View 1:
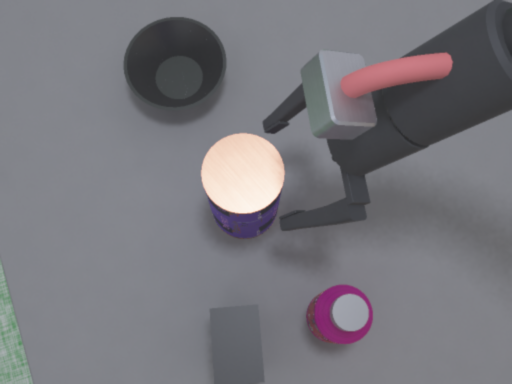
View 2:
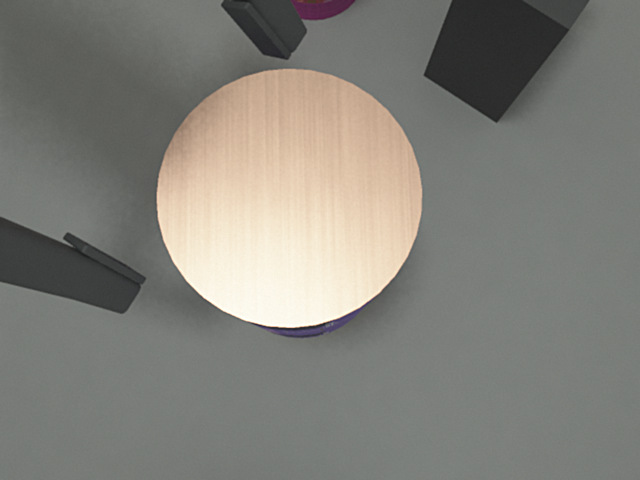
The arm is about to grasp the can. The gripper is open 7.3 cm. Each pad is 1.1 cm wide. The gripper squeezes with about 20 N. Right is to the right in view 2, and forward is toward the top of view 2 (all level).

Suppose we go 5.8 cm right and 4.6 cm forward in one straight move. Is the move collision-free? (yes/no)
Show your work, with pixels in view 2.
Path of the gripper's tip: [208, 161] to [407, 13]
Height above the table: 10.1 cm to 10.1 cm
After 1.2 cm, a finger hits the can at [180, 251].
Answer: no
